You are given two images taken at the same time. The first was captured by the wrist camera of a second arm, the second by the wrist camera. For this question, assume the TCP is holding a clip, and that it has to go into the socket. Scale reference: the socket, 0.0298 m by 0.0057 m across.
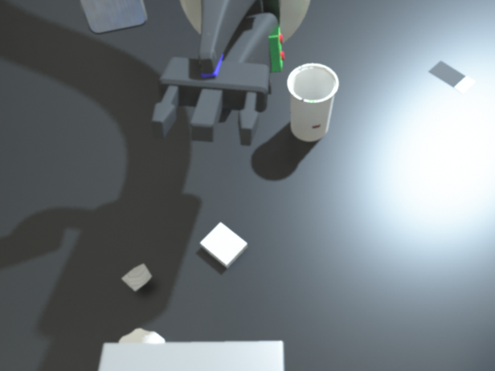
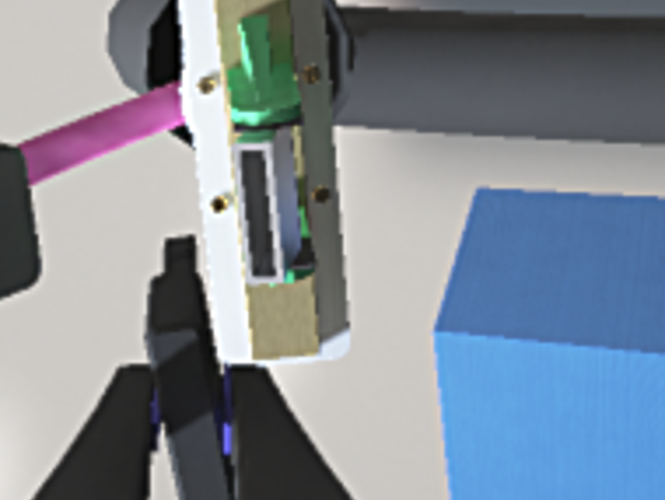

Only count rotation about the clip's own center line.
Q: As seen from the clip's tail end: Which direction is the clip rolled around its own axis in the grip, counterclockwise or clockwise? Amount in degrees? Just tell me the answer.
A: counterclockwise, 10°

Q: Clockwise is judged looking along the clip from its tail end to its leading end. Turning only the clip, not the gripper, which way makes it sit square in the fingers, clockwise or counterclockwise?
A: clockwise

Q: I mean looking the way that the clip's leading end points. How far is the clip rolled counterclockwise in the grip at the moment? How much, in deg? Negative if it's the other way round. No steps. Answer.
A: 10
